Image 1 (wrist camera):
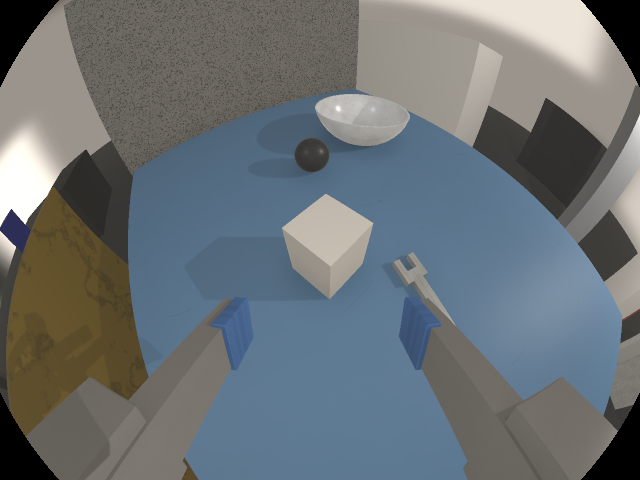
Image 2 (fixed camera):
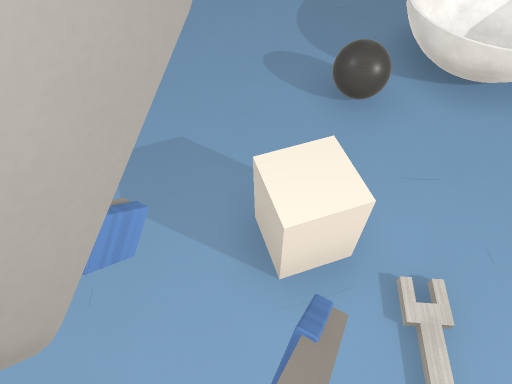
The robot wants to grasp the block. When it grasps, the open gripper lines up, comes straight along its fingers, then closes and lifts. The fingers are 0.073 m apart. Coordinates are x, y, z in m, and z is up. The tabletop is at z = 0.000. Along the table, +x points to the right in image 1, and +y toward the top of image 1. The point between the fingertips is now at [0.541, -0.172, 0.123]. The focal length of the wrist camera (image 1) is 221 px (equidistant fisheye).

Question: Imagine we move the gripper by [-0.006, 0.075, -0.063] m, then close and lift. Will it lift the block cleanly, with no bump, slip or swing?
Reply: No.

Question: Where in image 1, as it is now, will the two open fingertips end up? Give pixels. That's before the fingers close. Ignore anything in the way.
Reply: [277, 255] and [359, 254]

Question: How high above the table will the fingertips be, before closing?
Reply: 0.060 m
